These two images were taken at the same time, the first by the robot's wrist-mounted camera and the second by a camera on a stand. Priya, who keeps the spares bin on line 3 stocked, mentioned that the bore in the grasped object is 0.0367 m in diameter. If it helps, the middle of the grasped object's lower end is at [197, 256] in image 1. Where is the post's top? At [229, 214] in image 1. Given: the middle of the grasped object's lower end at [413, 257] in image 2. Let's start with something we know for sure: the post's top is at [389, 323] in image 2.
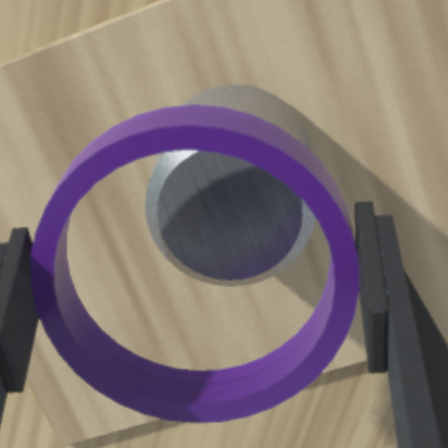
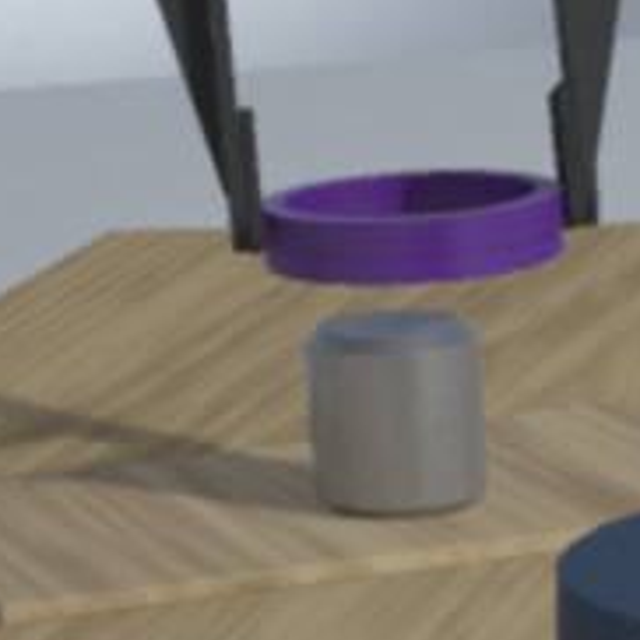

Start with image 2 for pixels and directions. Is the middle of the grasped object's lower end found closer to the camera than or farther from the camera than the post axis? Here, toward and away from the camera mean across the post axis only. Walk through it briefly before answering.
Image 2: leading end at [413, 257], post at [389, 323]
Image 1: leading end at [197, 256], post at [229, 214]
Let g be the gap along the axis, d the offset away from image 2's camera, and s the offset to the right in image 2
s ≈ 4.1 mm
In image 2 it looks 9.3 mm out along the axis: 0.98 g + 0.2 d = 9.3
In image 1 it looks 6.2 mm out along the axis: 0.37 g + 0.92 d + 0.09 s = 6.2
Solving: g = 8.9 mm, d = 2.7 mm
=> Farther
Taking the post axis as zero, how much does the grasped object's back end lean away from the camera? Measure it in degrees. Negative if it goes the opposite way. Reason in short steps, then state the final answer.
If it were straight, the grasped object would be seen about 80° from end-on
It's seen about 80° from end-on
Its back end leans 80 - 80 = 0°
=> 0
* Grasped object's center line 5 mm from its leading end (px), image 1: [195, 272]
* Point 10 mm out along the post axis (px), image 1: [226, 242]
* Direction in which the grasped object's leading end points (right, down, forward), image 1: [0.08, -0.47, 0.88]
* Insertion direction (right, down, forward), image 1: [0.08, -0.47, 0.88]
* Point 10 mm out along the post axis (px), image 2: [384, 255]
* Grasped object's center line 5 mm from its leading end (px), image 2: [411, 223]
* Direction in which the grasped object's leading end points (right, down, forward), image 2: [0.10, 0.99, 0.12]
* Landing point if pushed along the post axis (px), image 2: [417, 317]
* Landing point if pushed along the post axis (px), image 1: [201, 231]
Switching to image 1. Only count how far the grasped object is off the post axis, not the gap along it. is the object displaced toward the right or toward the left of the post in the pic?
toward the left
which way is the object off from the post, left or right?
left
